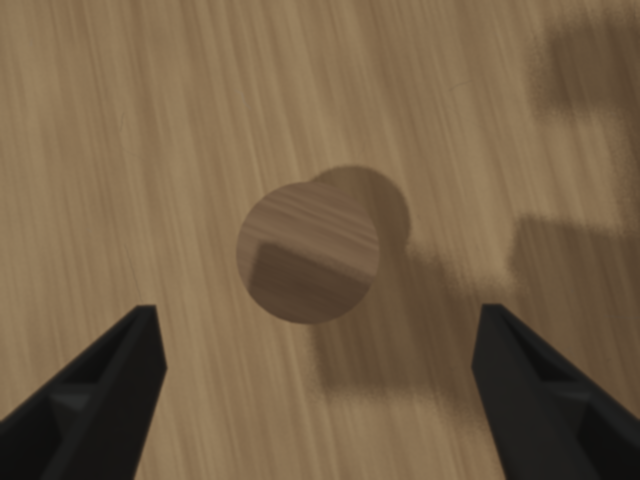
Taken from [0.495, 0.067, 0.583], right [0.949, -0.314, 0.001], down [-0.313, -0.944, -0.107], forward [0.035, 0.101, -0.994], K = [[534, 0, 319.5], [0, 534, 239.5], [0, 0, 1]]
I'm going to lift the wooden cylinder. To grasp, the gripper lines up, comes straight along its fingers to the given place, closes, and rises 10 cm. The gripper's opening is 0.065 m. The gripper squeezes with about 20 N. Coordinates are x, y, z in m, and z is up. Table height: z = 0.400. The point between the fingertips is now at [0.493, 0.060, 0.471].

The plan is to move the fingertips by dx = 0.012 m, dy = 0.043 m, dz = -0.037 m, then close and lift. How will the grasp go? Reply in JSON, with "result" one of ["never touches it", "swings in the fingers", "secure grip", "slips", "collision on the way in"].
{"result": "slips"}
